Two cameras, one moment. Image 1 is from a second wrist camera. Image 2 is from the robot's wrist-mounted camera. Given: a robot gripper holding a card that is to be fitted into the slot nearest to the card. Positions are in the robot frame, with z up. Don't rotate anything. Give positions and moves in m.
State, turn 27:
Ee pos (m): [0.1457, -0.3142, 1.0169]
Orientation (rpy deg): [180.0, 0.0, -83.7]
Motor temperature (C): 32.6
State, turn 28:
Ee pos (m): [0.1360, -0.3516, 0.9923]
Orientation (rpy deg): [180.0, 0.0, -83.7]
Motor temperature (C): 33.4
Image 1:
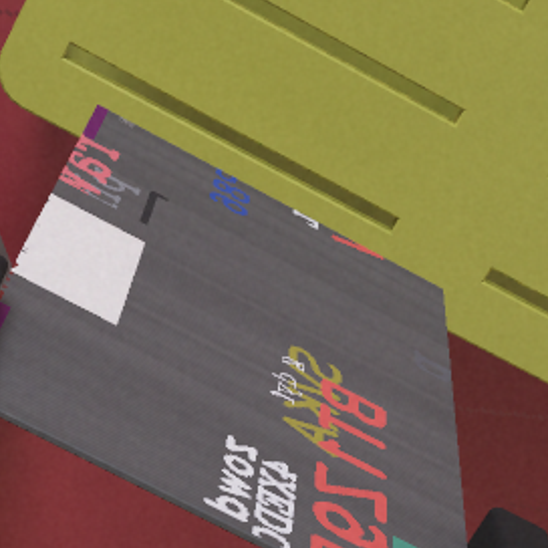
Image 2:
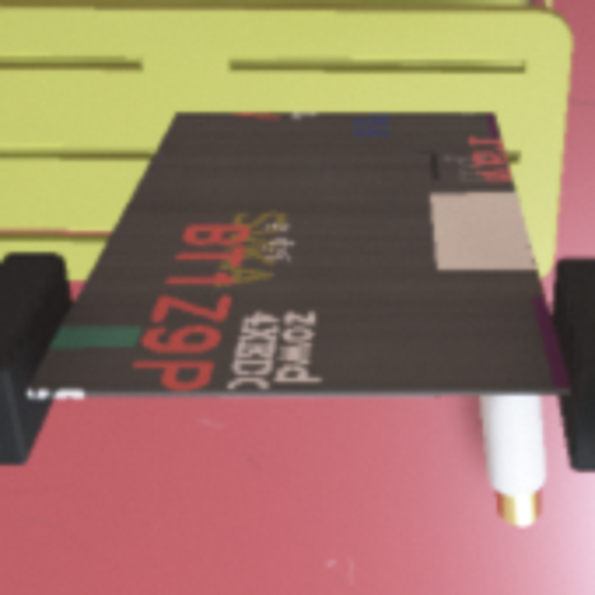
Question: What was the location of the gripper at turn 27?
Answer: [0.1457, -0.3142, 1.0169]
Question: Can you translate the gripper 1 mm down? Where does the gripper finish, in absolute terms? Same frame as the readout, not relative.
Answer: [0.1360, -0.3516, 0.9913]
